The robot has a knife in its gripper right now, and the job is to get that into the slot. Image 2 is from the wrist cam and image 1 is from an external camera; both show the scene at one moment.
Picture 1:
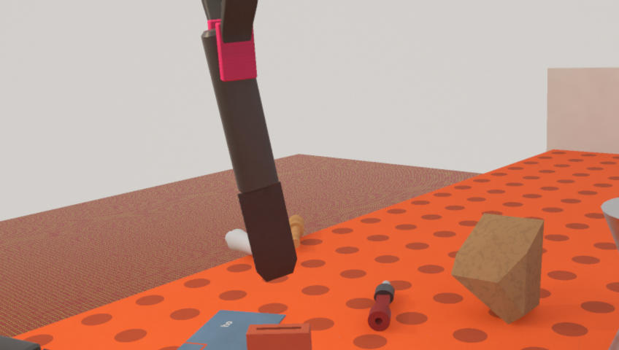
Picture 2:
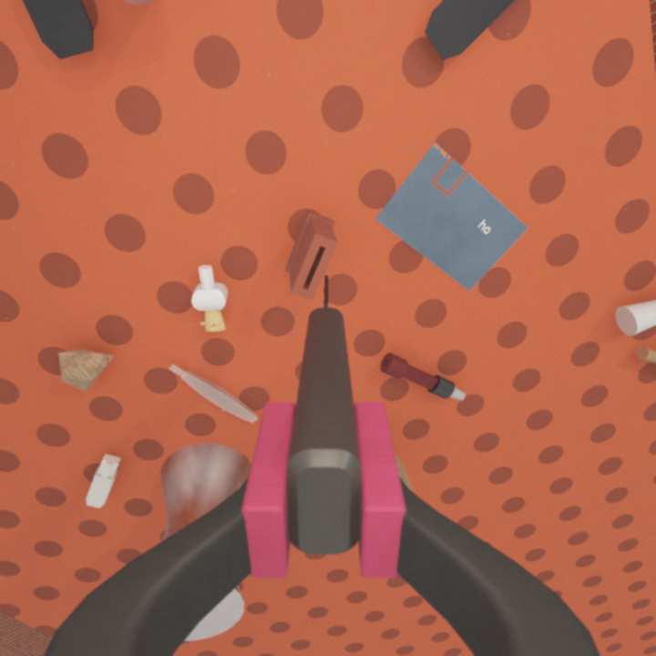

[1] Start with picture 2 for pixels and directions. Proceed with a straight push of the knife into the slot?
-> Not yet. Swing the knife's back end 4 deg right and 11 deg to the far side, pivoting on its leading end. Roll it 23 deg clockwise, as seen from its back end. Shift the knife 3.2 mm left and 4.5 mm to the near side. Then push it straight in.
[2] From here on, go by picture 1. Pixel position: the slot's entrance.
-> (278, 328)
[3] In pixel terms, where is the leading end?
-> (279, 277)
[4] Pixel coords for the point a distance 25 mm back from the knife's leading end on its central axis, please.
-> (270, 238)
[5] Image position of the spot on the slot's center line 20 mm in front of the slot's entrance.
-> (276, 295)
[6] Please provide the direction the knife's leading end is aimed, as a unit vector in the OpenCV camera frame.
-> [0.19, 0.92, 0.34]
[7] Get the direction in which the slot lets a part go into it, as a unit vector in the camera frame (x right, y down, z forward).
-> [0.06, 0.98, 0.20]
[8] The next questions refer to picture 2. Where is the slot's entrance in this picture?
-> (313, 268)
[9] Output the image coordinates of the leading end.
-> (326, 296)
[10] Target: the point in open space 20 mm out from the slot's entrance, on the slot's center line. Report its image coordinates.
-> (316, 282)
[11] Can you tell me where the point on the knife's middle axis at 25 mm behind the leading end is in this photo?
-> (326, 311)
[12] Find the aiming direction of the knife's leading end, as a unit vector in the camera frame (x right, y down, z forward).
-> [0.00, -0.32, 0.95]
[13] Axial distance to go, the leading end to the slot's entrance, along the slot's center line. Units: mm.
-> 28.8 mm
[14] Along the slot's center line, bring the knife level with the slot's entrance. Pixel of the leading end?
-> (321, 274)
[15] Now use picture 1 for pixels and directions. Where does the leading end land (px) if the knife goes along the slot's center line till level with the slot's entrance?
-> (282, 324)
